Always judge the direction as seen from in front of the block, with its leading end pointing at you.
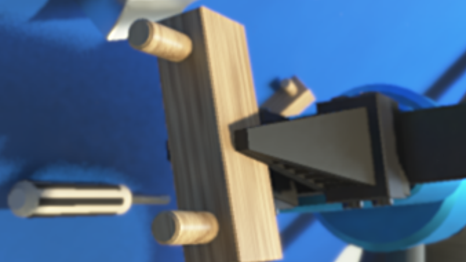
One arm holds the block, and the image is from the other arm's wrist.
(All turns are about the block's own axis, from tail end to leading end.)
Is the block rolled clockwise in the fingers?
No
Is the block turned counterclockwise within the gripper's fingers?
Yes
